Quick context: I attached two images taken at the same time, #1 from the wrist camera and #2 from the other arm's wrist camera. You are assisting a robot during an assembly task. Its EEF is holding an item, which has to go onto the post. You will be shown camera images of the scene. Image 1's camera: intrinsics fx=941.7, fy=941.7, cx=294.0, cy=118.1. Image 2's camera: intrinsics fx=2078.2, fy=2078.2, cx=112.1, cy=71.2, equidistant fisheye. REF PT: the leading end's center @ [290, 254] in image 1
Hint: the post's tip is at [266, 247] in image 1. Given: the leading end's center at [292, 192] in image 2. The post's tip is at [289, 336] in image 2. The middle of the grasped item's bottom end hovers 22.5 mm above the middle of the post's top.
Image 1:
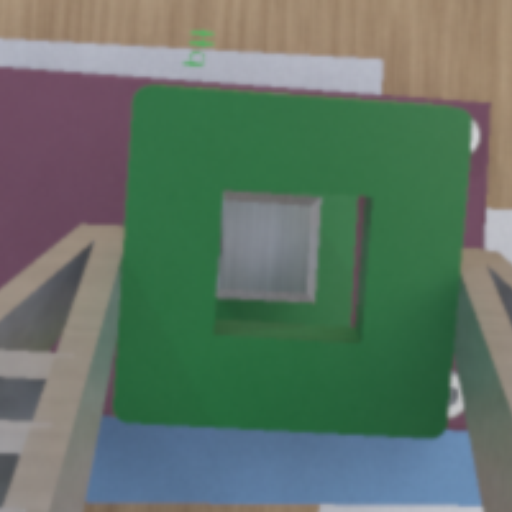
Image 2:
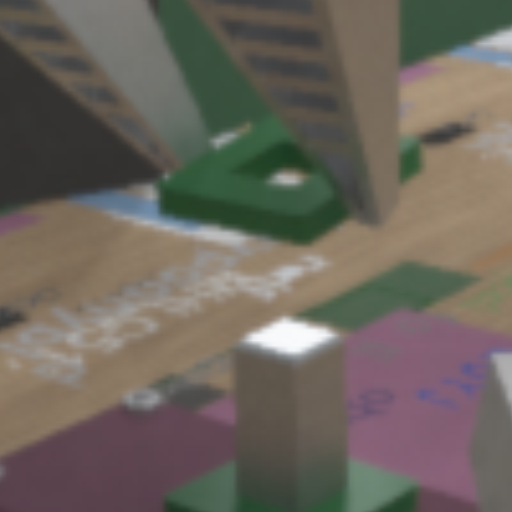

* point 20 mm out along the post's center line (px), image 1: [280, 257]
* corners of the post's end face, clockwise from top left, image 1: [225, 200], [312, 206], [306, 293], [219, 288]
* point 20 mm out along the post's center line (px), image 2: [286, 209]
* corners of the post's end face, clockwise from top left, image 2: [242, 339], [285, 319], [335, 334], [293, 354]
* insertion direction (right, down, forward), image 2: [0.05, 0.97, 0.25]
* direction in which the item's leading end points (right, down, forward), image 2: [0.17, 0.93, 0.33]
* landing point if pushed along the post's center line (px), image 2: [295, 336]
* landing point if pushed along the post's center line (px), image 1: [272, 242]

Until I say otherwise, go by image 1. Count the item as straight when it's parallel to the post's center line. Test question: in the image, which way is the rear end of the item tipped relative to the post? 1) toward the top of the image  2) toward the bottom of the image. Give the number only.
2

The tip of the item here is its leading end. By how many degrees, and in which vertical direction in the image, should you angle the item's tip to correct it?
8.3° down

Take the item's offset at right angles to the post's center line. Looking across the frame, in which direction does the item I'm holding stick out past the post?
To the right.

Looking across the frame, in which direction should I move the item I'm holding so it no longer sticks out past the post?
To the left.

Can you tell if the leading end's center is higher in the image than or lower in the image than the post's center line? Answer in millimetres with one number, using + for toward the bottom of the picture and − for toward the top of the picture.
-0.5

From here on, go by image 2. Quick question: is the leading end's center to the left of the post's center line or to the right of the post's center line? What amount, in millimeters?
0.8 mm right

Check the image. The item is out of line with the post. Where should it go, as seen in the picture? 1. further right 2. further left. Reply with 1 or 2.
2
